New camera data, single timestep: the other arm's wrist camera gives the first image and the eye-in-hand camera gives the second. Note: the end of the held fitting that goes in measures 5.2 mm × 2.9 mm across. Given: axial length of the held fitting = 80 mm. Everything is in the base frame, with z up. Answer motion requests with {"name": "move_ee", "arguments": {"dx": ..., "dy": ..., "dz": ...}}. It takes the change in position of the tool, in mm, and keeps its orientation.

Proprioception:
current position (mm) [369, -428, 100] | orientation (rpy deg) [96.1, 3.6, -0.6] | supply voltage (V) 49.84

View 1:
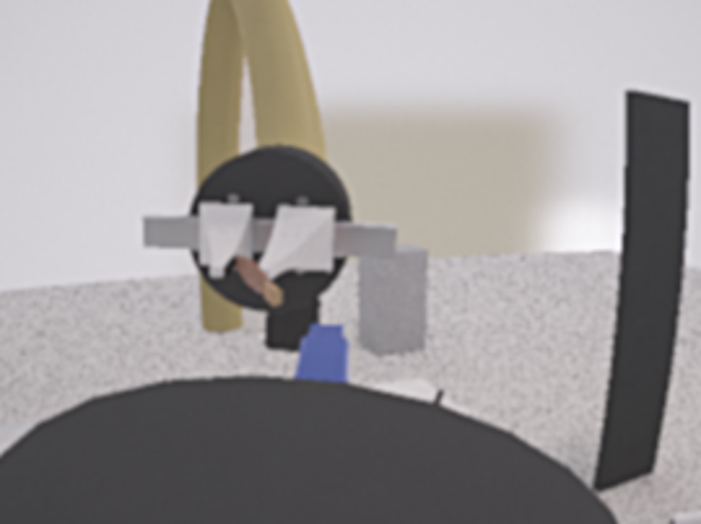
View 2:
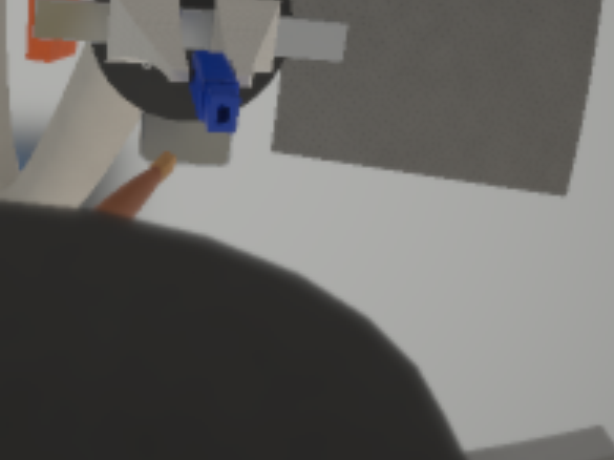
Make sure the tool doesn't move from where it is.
{"name": "move_ee", "arguments": {"dx": 0, "dy": 0, "dz": 0}}
